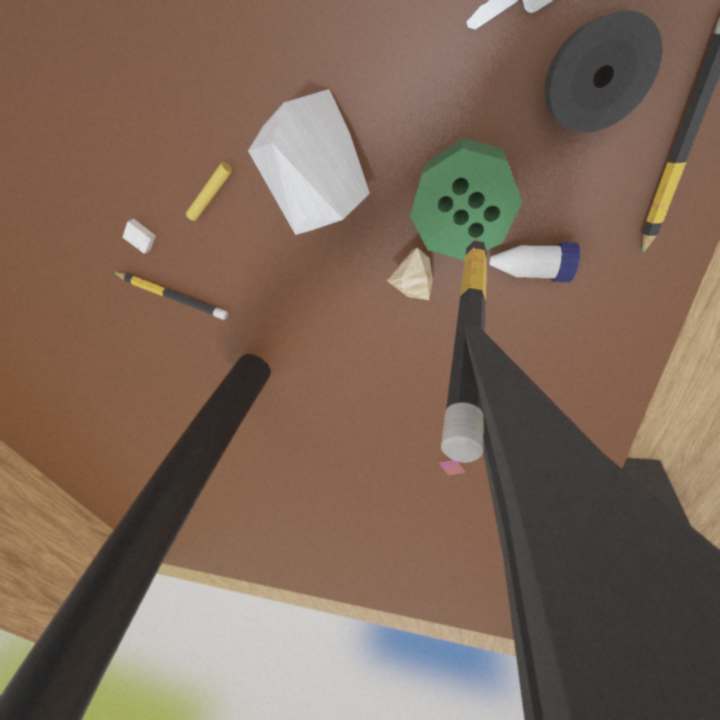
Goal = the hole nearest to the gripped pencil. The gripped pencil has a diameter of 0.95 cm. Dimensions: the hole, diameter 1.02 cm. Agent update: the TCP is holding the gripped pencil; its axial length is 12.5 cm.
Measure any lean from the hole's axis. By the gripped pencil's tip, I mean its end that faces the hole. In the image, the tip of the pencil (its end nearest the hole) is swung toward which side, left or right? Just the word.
right
